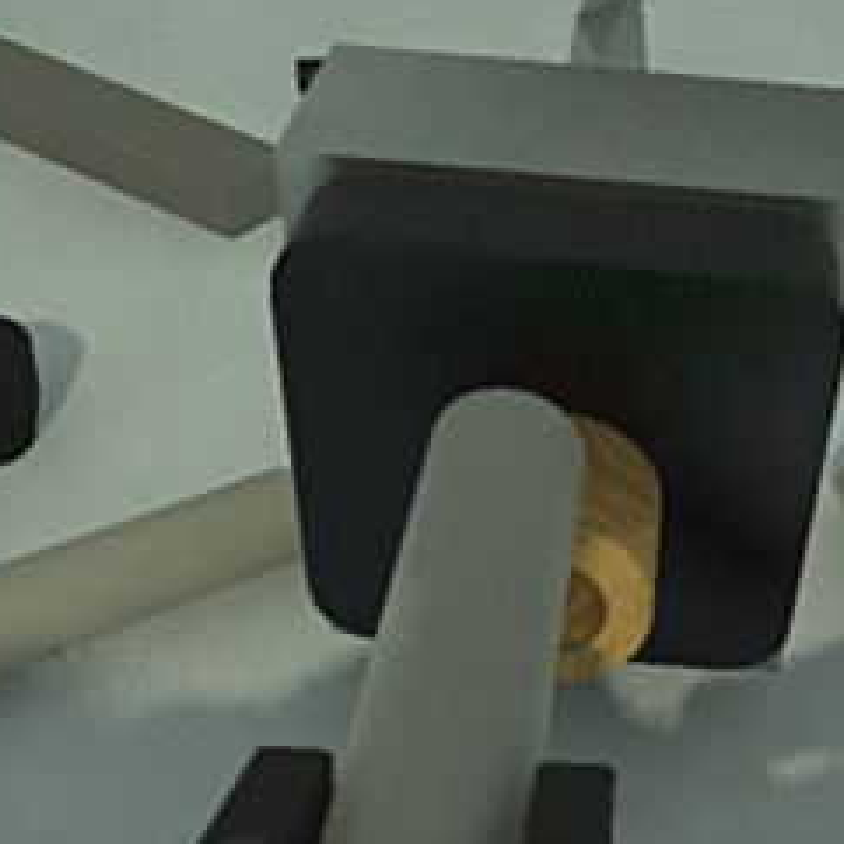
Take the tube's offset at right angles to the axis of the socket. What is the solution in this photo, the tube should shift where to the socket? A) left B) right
B

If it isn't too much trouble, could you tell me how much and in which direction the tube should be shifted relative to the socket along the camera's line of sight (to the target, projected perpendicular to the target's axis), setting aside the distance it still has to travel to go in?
33.0 mm away from the camera

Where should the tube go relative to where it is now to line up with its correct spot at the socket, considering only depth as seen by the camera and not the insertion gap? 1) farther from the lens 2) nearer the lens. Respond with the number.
1

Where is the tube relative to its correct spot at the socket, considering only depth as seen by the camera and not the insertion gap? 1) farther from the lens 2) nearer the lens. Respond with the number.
2
